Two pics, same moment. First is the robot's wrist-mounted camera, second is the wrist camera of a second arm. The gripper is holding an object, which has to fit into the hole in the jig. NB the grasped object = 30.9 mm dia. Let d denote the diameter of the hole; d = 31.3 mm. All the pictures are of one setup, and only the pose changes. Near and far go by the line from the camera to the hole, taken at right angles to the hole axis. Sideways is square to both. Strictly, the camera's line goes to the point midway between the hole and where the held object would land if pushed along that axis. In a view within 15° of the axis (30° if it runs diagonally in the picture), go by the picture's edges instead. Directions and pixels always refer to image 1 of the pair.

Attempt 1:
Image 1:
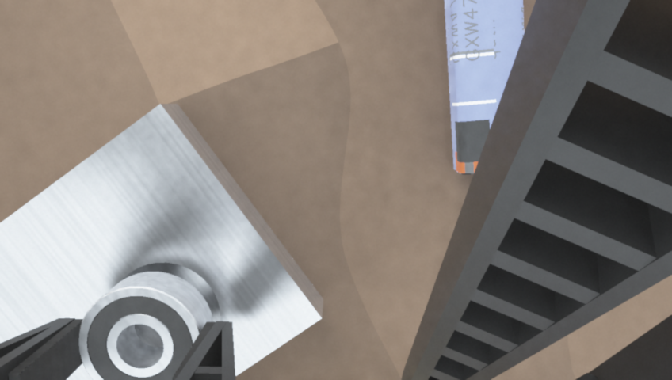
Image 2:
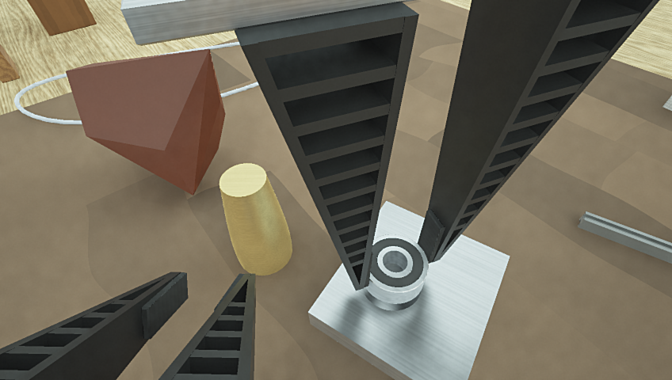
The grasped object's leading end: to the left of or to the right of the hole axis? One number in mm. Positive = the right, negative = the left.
0
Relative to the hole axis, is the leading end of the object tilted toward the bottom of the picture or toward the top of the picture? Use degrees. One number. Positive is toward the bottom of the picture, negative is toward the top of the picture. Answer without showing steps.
0.0

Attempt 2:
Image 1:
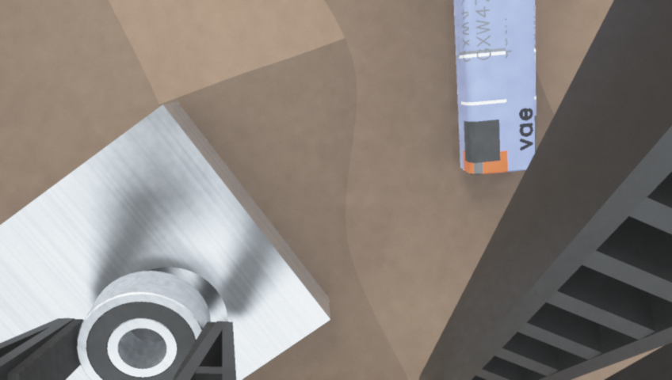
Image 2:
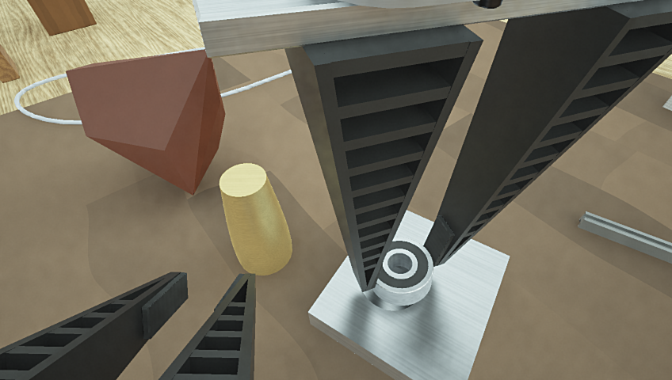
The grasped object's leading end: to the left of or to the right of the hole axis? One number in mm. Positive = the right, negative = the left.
-4
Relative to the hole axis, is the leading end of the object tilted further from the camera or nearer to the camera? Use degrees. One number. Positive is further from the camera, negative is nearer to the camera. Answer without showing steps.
-1.7

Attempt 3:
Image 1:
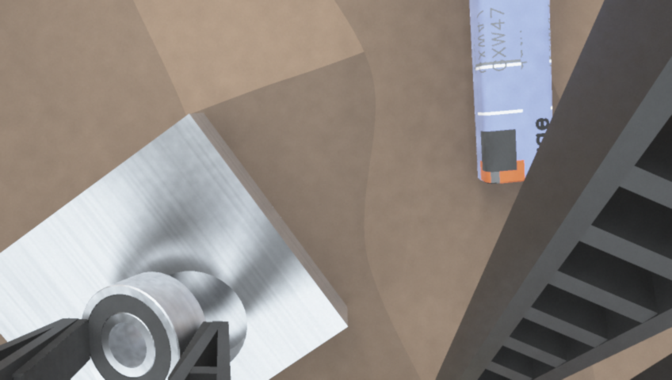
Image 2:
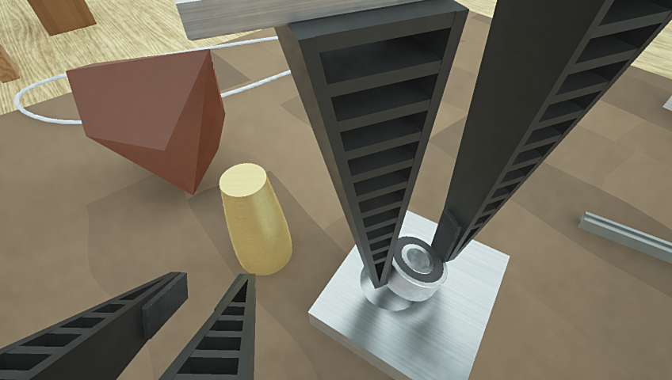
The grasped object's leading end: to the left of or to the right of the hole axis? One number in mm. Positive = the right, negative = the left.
-6
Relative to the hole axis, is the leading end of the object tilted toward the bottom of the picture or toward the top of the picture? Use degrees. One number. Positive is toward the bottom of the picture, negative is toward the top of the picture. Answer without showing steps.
+1.4

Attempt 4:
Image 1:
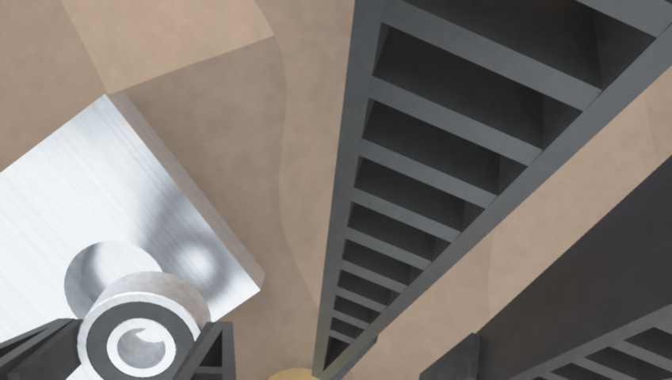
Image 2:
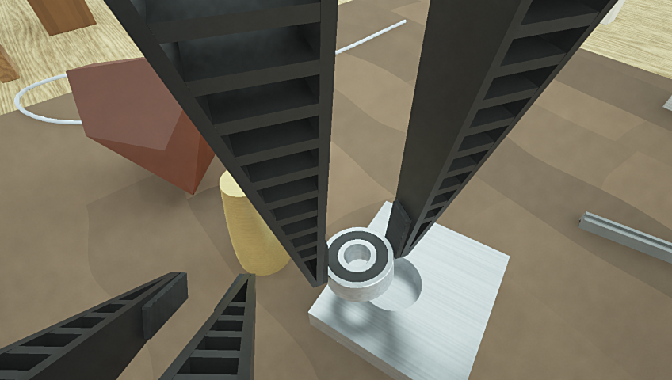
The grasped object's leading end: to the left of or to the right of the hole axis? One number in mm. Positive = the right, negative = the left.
+18
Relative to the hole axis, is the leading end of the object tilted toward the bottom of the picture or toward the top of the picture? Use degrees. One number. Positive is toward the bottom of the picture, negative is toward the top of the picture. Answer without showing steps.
-5.6

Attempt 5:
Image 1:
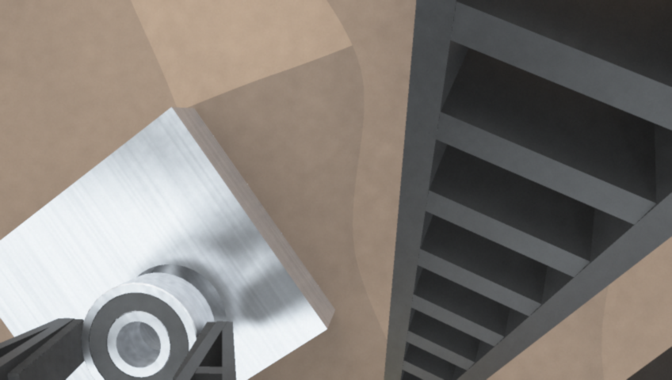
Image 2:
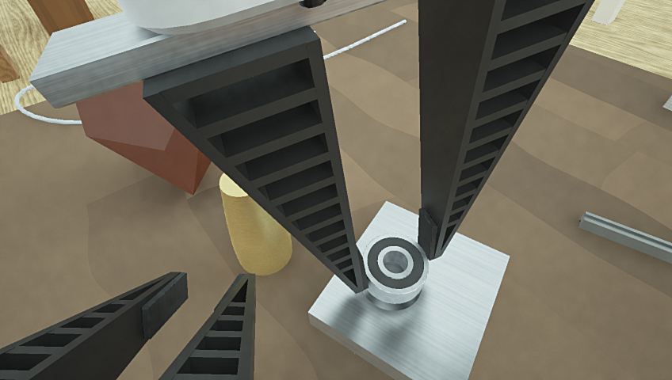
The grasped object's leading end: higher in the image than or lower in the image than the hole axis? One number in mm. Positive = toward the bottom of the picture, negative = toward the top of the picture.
0
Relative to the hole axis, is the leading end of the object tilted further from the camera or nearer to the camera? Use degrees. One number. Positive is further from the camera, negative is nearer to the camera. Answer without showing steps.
+3.1
